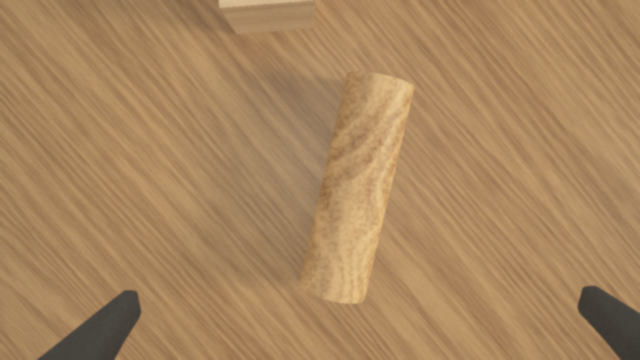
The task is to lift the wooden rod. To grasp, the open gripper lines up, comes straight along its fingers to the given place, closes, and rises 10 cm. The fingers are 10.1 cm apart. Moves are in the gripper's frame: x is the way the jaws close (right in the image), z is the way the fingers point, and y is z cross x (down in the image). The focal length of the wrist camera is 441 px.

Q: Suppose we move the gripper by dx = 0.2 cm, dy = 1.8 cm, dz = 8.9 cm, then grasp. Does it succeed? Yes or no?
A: Yes
